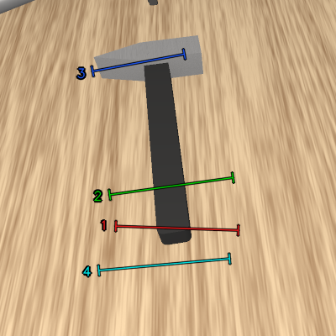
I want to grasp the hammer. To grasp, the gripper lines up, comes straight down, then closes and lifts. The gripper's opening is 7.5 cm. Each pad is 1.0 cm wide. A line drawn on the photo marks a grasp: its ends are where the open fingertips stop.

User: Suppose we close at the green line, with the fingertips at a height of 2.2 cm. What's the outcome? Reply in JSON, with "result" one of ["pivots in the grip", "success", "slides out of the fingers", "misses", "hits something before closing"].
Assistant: {"result": "misses"}
